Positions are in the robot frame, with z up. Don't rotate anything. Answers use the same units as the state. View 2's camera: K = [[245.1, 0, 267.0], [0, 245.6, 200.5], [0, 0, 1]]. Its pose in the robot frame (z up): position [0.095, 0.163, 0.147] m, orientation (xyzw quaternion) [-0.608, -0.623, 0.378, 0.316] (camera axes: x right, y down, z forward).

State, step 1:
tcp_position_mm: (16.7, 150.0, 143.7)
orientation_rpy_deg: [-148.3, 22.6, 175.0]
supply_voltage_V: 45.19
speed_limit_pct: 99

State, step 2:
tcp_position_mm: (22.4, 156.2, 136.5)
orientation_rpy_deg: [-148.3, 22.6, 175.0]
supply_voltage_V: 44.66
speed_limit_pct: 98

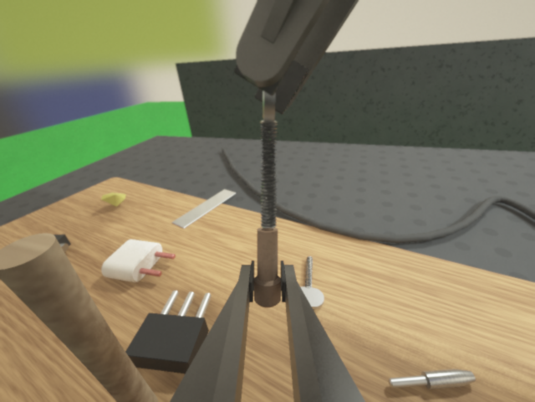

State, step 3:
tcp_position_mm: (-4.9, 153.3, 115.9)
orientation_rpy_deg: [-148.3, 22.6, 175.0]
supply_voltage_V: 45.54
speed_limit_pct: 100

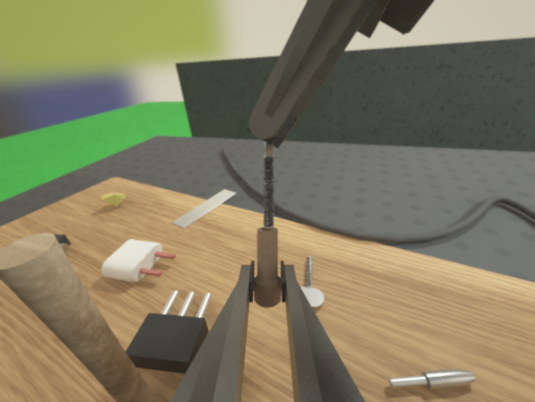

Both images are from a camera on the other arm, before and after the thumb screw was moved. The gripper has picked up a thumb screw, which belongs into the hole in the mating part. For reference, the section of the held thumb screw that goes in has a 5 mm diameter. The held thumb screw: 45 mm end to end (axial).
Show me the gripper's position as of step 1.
(16.7, 150.0, 143.7)
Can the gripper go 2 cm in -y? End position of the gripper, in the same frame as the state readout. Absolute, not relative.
(-4.9, 133.3, 115.9)
